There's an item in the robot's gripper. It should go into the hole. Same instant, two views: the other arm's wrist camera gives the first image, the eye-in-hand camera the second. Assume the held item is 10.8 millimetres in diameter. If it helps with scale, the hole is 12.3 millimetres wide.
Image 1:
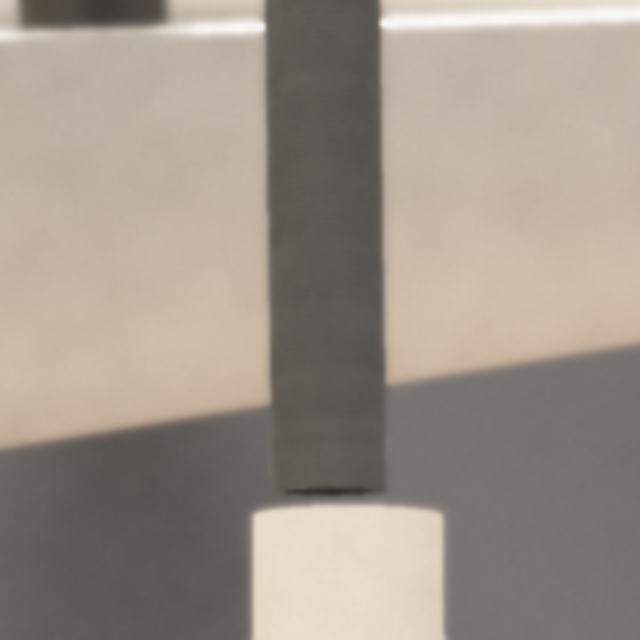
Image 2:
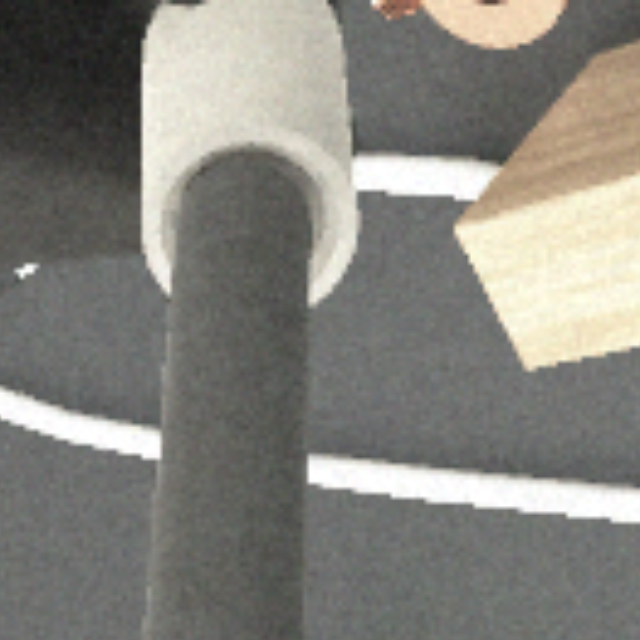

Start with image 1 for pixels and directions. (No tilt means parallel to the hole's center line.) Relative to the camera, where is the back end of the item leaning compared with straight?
Toward the camera
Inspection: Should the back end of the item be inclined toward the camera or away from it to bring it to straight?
The back end should be inclined 3° away from the camera.
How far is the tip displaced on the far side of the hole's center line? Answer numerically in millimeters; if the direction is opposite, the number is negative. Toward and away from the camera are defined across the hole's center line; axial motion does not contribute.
-0.2
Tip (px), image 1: [329, 491]
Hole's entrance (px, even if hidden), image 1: [348, 516]
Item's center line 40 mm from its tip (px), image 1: [323, 59]
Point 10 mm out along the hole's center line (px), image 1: [348, 409]
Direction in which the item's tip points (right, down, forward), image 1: [0.01, 1.00, 0.00]
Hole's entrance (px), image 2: [249, 229]
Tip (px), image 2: [243, 226]
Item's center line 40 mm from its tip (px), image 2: [229, 546]
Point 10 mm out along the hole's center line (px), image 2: [252, 300]
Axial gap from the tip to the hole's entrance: 2.3 mm
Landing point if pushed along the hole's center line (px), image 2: [242, 210]
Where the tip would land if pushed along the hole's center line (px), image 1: [329, 516]
